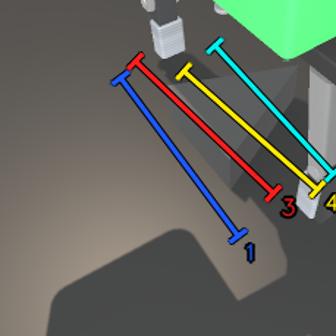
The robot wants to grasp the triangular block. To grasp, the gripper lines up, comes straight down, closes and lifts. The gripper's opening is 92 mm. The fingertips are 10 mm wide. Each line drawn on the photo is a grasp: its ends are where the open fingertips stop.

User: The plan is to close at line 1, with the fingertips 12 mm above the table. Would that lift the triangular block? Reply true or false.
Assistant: false
